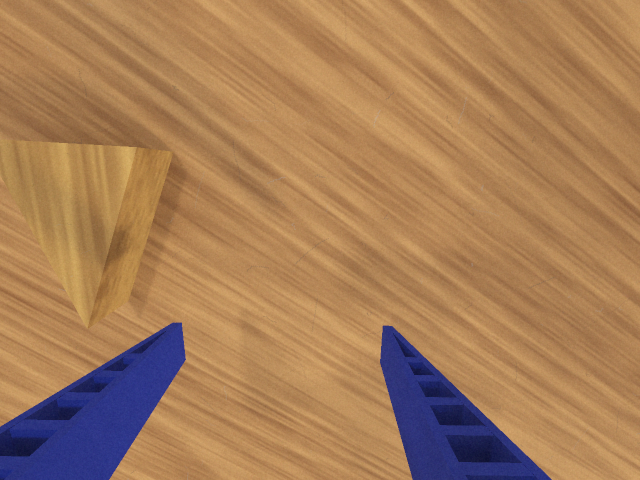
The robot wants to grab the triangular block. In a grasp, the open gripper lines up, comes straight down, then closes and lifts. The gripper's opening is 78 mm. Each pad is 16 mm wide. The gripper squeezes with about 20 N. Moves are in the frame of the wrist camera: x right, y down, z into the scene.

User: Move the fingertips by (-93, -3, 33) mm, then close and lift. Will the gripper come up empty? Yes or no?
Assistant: No
